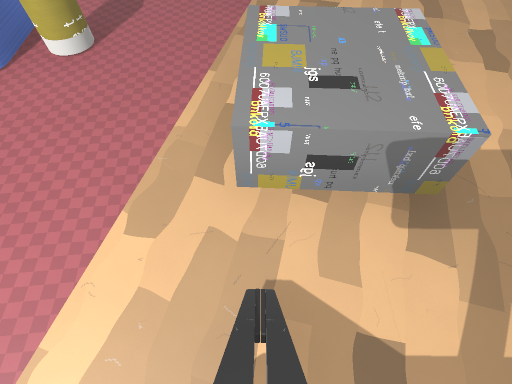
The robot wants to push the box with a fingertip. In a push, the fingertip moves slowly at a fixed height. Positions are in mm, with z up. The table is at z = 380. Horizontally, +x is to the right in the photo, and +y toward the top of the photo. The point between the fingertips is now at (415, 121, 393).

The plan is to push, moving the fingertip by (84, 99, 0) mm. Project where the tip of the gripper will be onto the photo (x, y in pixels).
(381, 145)

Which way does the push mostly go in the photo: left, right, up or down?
up

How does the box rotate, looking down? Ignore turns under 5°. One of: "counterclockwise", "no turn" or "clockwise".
counterclockwise
